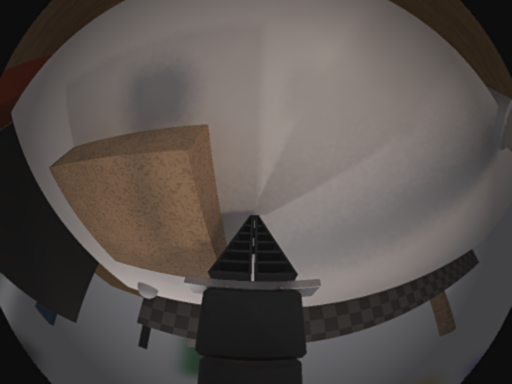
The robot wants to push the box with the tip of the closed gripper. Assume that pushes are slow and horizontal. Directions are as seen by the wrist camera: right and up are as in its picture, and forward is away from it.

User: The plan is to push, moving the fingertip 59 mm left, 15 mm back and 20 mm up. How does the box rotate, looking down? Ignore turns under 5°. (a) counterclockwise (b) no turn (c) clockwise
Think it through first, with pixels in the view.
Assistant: The push goes from [254, 221] to [183, 198].
In the view, it goes mostly left.
The center of mass is at [137, 218]. Projected to the push's height, it's at [143, 209].
The push's line passes above the center of mass.
Pushing left, above the center of mass, turns it counterclockwise.
Answer: a
